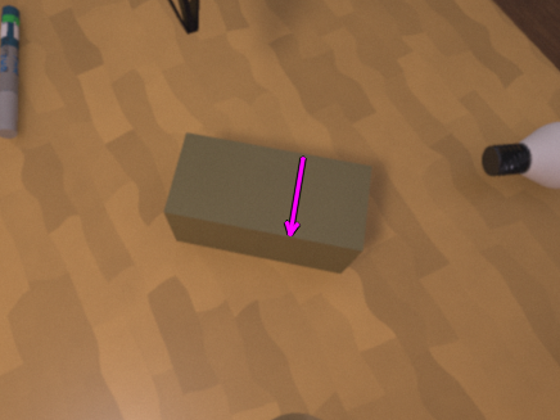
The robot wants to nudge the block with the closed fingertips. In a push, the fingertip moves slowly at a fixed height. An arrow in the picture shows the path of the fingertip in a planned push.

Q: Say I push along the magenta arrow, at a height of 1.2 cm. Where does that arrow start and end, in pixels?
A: From [303, 158] to [290, 233]

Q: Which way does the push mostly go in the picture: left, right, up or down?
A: down

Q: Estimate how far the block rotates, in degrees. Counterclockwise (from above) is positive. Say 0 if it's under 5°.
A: -29
